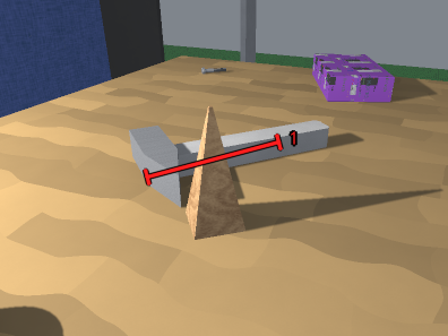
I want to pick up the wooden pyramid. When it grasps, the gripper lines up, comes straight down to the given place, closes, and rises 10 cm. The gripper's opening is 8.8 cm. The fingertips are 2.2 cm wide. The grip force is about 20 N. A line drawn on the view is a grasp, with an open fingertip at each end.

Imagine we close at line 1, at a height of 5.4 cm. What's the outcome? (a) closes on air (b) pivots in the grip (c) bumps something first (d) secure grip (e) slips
e
